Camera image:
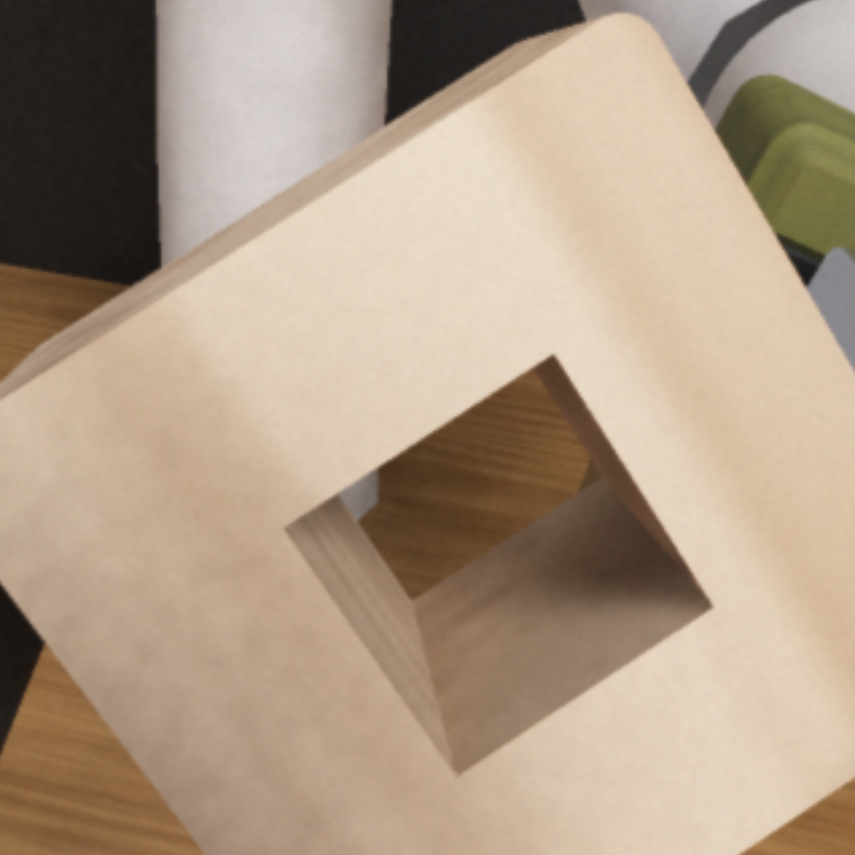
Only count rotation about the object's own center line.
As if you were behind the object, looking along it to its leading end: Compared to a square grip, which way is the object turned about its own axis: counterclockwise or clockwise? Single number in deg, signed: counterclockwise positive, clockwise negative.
32
